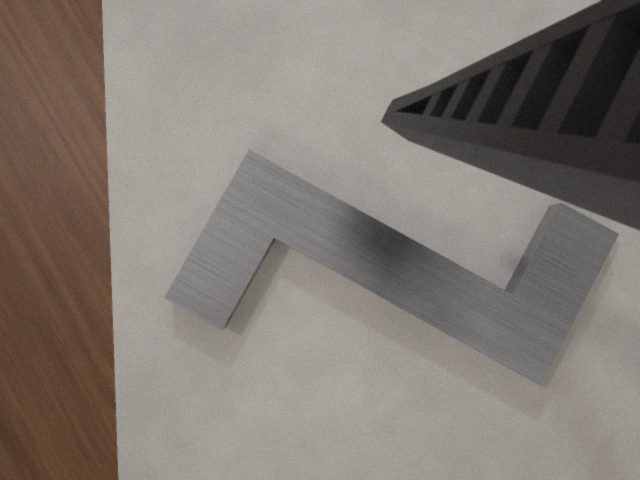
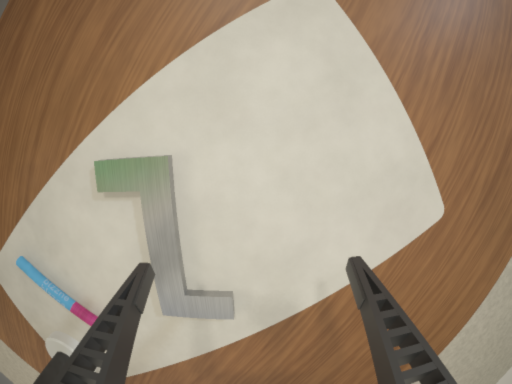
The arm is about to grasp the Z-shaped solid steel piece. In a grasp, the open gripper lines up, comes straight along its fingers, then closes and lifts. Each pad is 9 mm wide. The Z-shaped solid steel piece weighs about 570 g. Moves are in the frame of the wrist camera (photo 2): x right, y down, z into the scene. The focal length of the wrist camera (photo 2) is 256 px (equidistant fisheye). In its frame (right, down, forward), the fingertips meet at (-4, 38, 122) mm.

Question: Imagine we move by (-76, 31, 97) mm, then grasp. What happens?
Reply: It's held firmly, and lifts cleanly.

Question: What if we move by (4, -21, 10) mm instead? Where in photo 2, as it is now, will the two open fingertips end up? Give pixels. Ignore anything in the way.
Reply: (164, 226) and (349, 219)

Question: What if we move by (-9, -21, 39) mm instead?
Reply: (161, 220) and (314, 215)

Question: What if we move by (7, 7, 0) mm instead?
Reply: (166, 282) and (358, 275)

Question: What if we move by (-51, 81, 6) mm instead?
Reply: (105, 364) and (247, 382)
